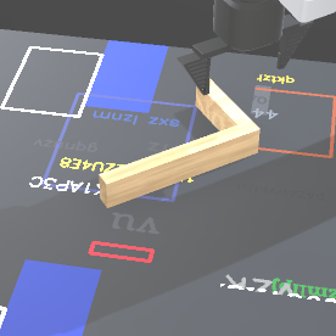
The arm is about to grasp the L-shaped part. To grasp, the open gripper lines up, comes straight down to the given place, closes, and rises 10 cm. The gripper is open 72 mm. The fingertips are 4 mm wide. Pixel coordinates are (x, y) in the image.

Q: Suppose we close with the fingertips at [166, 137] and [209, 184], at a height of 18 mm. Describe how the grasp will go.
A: It's held firmly, and lifts cleanly.
